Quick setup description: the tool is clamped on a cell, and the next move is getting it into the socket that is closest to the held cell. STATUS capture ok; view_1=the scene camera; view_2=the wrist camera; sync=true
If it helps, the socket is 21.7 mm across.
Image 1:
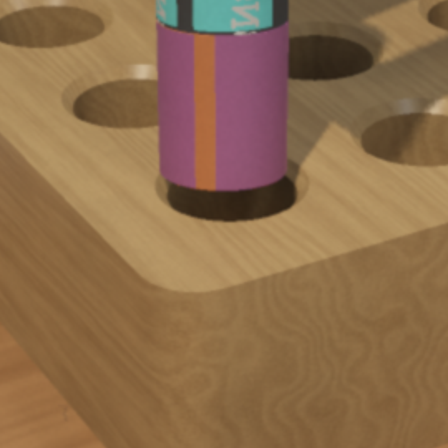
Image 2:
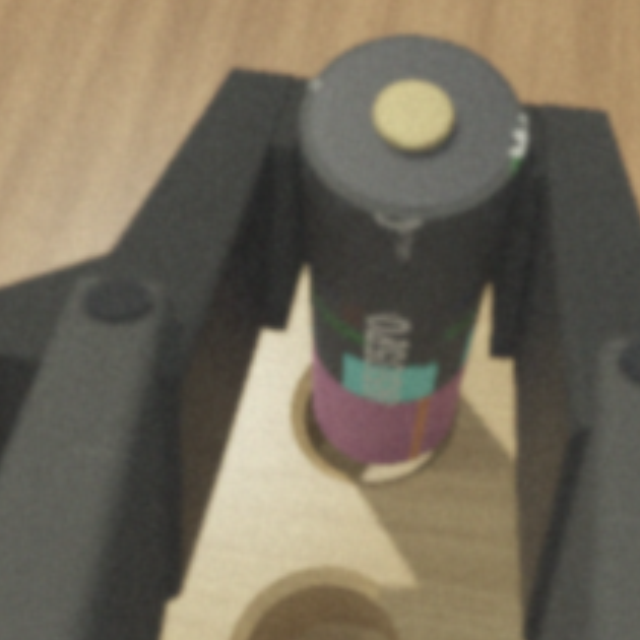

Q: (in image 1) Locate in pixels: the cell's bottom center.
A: x=223, y=171
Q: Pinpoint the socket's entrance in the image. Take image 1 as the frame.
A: x=232, y=183
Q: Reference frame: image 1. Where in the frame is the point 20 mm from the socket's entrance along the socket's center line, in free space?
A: x=229, y=70
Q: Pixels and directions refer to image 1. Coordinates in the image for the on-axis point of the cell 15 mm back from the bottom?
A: x=222, y=81
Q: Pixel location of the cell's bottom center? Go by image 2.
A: x=384, y=398
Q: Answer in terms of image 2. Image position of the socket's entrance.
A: x=374, y=406
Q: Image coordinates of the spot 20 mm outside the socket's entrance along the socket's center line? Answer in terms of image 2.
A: x=360, y=337
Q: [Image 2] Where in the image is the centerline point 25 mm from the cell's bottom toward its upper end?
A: x=392, y=326
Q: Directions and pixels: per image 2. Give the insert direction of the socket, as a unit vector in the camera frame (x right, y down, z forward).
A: [0.08, 0.58, 0.81]
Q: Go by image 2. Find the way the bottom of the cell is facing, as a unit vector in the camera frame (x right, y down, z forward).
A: [-0.03, 0.48, 0.88]
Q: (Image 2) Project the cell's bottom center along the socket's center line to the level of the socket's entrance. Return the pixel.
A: x=385, y=403
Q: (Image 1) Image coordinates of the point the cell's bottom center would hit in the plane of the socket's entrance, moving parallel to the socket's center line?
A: x=223, y=180
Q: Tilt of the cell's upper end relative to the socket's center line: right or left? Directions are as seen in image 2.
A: Right
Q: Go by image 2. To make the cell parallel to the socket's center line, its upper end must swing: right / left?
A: Left
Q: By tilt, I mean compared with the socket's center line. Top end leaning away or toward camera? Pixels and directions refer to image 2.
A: toward
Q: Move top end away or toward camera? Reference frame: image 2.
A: away
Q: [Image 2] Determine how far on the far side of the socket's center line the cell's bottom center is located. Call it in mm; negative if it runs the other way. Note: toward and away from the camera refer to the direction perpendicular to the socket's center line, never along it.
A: 0.2
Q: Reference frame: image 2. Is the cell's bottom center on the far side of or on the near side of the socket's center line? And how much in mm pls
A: 0.2 mm to the far side
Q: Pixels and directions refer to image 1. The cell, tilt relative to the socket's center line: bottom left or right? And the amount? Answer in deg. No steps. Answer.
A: 1° left
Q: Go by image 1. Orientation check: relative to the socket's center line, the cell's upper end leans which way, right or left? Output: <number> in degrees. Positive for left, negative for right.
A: -1
